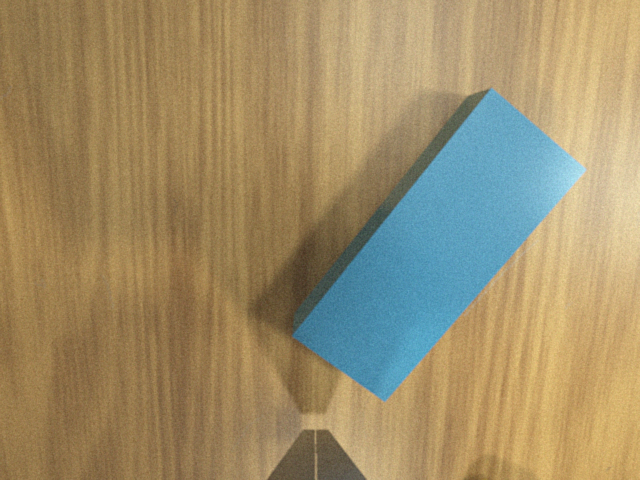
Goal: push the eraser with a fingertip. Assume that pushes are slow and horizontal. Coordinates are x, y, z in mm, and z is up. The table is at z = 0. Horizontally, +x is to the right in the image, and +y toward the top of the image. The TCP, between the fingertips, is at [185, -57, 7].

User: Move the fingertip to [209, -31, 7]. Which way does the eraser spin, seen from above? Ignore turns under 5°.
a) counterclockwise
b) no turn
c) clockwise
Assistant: a

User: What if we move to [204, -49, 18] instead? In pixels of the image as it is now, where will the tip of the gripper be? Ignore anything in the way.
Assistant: [411, 441]
